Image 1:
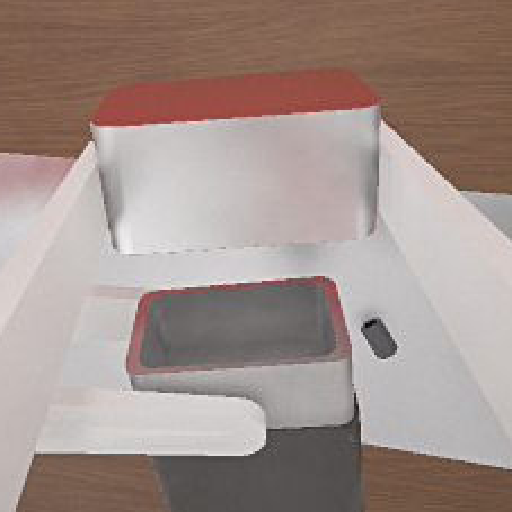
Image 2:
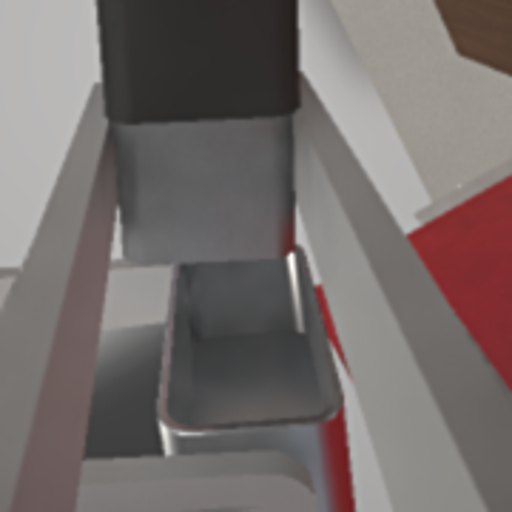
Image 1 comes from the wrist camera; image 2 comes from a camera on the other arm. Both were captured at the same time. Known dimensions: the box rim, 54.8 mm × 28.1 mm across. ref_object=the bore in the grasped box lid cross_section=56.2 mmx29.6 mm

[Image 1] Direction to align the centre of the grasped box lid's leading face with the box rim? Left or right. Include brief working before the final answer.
Leading end at (240, 210), box rim at (235, 321)
Gap along the axis ≈ 29.5 mm
Pushed straight on, it lands at (254, 300)
Its miss has a component of 22.0 px right
Scale that way ≈ 3.81 px/mm
Offset = 22.0 / 3.81 = 5.8 mm
So: left
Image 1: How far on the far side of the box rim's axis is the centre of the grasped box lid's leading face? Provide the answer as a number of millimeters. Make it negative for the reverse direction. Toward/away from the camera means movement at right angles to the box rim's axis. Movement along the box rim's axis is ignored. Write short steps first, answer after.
Image 1: leading end at (240, 210), box rim at (235, 321)
Image 2: leading end at (242, 317), box rim at (203, 195)
Let g be the gap along the axis, d the offset away from image 1's camera, and s the offset to the right in image 1
s ≈ 5.8 mm
In image 1 it looks 25.0 mm out along the axis: 0.69 g + 0.72 d - 0.02 s = 25.0
In image 2 it looks 6.8 mm across the axis (right is positive): 1.0 d + 0.09 s = 6.8
Solving: g = 29.8 mm, d = 6.3 mm
So: 6.3
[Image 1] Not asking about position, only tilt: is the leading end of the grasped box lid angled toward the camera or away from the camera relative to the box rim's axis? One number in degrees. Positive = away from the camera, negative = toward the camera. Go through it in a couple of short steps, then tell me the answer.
Leading end at (240, 210)
20 mm back along its center line: (234, 134)
If it were straight, that would be at (228, 138)
The difference has a component of 3.5 px away from the camera
At about 1.95 px/mm, that's 3.5 / 1.95 = 1.8 mm
Its rear end leans asin(1.8 / 20) = 5° that way, so its leading end points toward the camera
So: -5
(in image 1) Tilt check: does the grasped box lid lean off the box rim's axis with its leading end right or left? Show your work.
Leading end at (240, 210)
20 mm back along its center line: (234, 134)
If it were straight, that would be at (228, 138)
The difference has a component of 6.8 px right
At about 4.38 px/mm, that's 6.8 / 4.38 = 1.6 mm
Its rear end leans asin(1.6 / 20) = 5° that way, so its leading end points left
So: left
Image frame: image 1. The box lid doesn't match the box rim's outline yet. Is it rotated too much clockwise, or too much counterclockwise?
It's rotated too much counterclockwise.
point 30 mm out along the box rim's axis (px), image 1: (218, 228)
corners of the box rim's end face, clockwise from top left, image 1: (140, 291), (333, 274), (355, 360), (121, 376)
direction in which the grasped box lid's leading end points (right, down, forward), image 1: [0.08, 0.93, 0.35]
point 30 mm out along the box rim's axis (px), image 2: (210, 334)
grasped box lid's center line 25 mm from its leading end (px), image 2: (257, 416)
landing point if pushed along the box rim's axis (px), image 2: (237, 184)
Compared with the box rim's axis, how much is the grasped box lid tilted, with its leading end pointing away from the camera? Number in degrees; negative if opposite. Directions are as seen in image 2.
-4
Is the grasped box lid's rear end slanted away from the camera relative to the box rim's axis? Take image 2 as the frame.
yes
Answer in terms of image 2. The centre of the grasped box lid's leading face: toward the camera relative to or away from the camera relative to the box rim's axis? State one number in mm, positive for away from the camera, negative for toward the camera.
5.4
